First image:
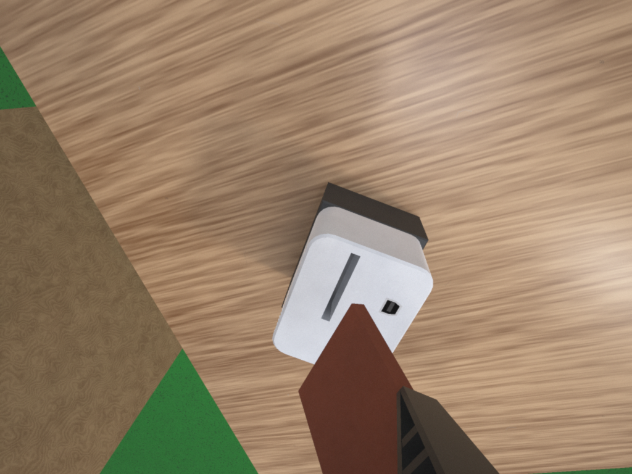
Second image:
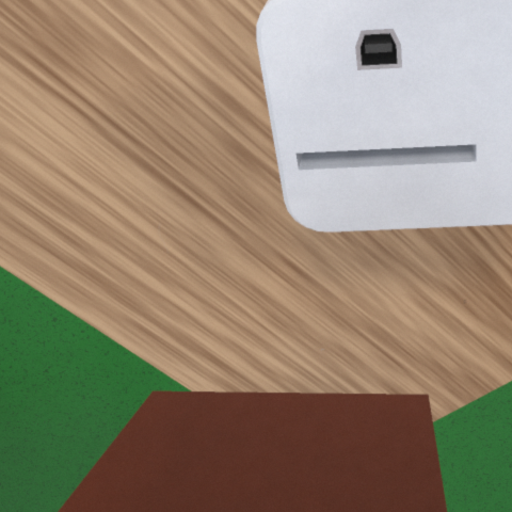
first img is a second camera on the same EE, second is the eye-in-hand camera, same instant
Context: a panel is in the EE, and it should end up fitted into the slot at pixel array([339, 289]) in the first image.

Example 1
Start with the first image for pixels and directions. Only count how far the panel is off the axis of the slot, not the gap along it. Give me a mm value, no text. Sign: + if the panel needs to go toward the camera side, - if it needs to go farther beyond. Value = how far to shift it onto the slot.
-17.6
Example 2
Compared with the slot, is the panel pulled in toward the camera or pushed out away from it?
Pulled in
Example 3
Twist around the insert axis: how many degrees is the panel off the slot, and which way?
4°, clockwise
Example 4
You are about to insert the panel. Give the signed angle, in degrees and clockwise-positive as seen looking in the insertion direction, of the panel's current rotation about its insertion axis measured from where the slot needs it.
+4°
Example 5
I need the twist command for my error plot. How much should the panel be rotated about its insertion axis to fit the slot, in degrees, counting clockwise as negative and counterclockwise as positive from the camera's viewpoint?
4°
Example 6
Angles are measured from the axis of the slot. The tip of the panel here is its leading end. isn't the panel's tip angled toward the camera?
yes
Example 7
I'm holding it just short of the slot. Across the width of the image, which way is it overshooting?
To the left.
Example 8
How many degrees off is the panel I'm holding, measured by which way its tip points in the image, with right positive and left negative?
-26°
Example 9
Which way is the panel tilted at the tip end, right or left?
Left
